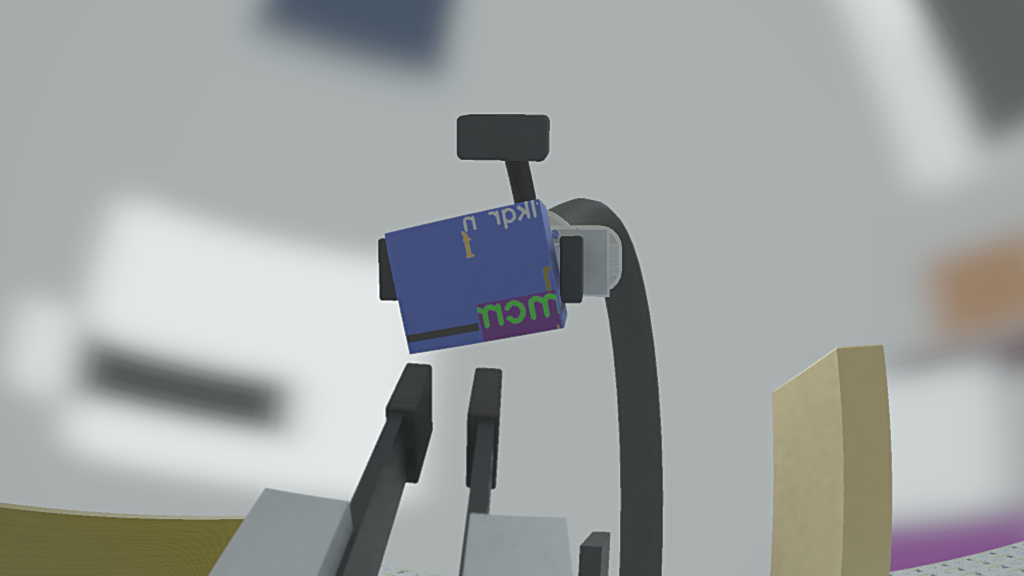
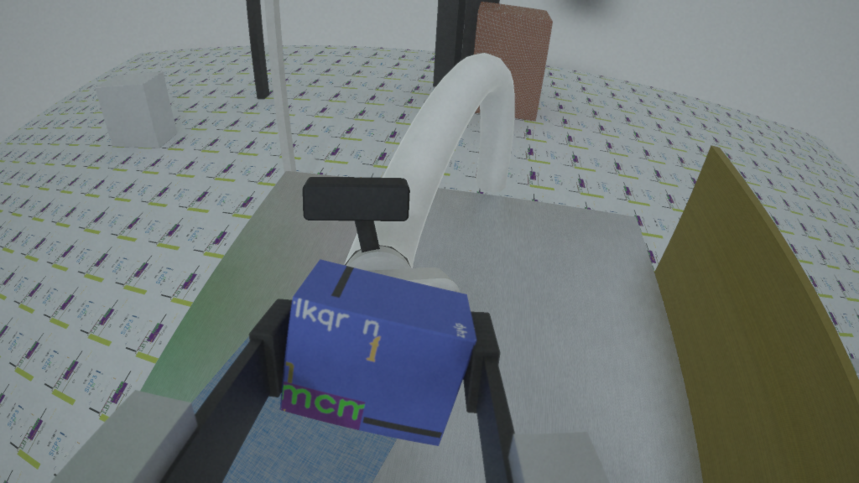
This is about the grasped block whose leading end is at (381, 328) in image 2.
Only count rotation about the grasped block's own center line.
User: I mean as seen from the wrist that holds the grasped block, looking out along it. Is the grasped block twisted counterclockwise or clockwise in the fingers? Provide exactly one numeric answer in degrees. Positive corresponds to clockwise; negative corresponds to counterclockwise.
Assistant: 11

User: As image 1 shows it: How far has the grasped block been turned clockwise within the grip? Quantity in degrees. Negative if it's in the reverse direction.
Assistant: -11

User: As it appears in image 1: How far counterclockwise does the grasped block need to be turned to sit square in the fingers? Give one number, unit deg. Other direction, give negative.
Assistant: -11
